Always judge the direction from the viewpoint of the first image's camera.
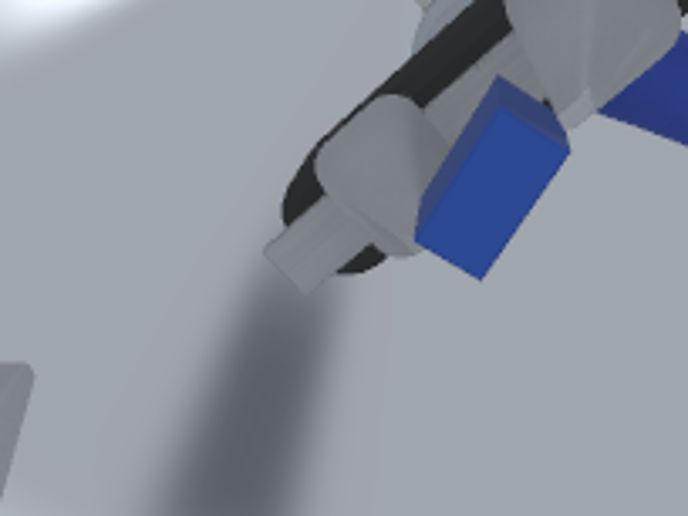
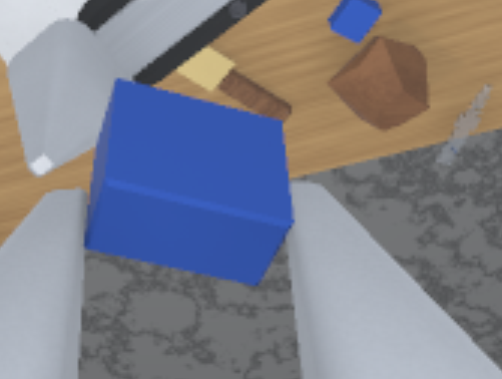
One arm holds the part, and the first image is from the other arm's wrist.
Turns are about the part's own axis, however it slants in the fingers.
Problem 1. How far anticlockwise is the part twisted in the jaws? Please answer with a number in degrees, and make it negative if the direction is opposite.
18

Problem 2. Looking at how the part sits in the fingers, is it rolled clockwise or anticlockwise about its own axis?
anticlockwise
